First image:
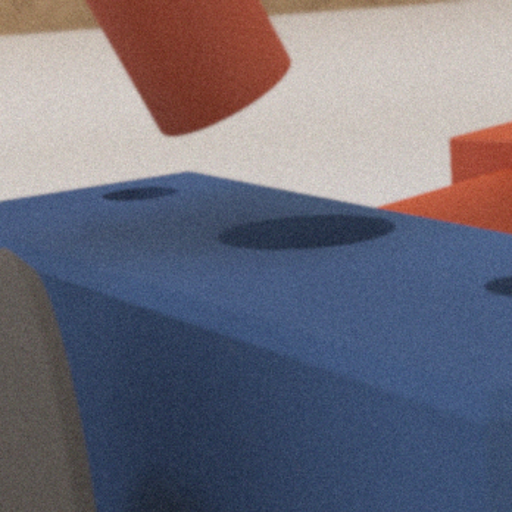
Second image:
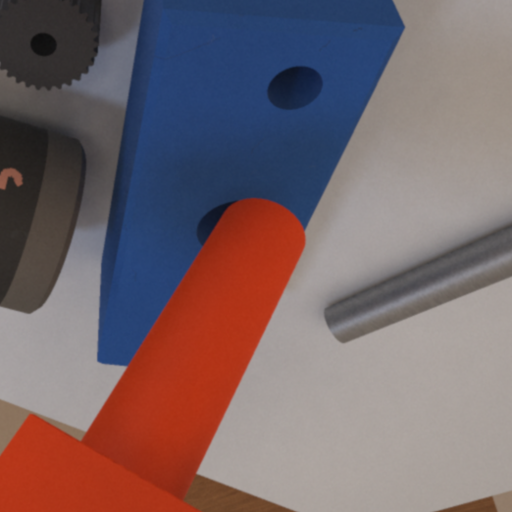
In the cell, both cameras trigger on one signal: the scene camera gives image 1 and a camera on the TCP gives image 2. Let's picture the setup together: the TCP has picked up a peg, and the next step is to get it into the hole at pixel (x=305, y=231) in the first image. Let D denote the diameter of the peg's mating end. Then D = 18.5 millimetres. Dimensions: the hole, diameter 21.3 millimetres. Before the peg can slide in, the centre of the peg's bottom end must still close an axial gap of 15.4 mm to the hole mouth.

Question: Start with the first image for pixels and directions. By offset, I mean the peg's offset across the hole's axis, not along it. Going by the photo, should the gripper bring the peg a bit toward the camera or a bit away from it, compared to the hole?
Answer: A bit toward the camera, 13.2 mm.
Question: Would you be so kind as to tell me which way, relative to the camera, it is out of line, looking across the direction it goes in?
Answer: Away from the camera
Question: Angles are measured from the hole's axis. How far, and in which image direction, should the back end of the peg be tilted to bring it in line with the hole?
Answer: 23.8° to the right
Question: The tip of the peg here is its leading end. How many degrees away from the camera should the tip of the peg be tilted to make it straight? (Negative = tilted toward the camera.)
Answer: -11.8°
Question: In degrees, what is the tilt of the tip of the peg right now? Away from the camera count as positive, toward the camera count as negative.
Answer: +11.8°
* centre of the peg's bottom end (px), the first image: [225, 95]
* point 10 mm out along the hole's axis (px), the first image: [300, 147]
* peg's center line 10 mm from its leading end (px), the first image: [186, 25]
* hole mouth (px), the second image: [240, 230]
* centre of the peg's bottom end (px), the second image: [262, 233]
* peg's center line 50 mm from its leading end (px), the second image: [168, 401]
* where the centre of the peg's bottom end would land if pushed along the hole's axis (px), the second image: [254, 184]
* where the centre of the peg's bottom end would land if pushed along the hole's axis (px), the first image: [233, 217]
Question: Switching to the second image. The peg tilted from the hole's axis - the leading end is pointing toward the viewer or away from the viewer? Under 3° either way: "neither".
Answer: away
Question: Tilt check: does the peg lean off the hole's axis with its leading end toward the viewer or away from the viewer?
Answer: away
